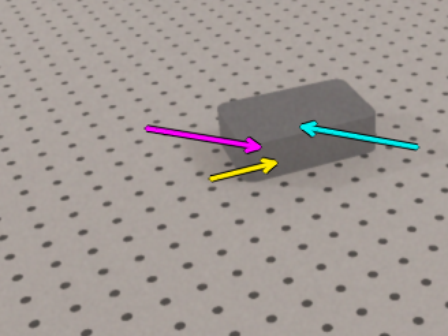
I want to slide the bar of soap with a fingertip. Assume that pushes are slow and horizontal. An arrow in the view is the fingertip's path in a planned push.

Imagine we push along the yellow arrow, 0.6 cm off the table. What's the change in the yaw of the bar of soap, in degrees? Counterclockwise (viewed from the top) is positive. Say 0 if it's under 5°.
15
